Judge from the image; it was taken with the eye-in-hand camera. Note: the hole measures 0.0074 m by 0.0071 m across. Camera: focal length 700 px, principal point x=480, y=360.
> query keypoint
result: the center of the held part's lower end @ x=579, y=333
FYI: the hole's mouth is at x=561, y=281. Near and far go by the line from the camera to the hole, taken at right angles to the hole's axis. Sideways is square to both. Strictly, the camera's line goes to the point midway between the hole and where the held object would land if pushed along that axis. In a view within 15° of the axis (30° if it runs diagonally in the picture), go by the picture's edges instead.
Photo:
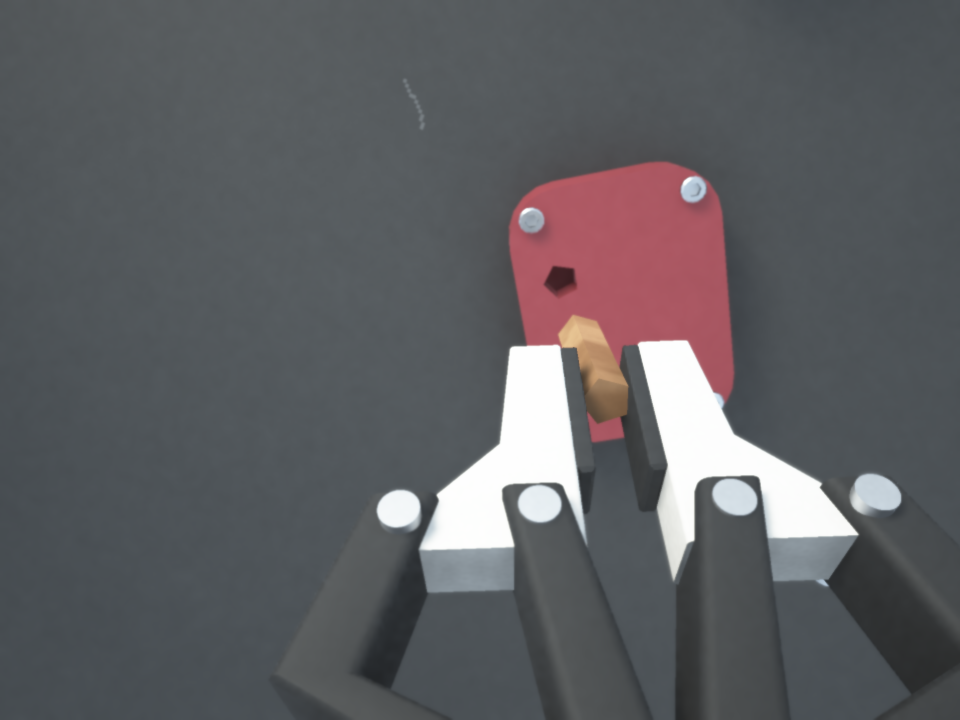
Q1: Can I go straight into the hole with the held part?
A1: No. Turn the held part 9° counterclockwise, as seen from its tail end. Then push it straight in.
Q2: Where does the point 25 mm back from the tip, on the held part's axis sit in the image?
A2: x=604, y=397
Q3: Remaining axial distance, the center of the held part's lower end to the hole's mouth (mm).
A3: 34.3 mm
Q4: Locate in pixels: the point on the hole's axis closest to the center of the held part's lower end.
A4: x=578, y=332
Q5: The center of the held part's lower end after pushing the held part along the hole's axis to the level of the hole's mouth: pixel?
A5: x=562, y=282
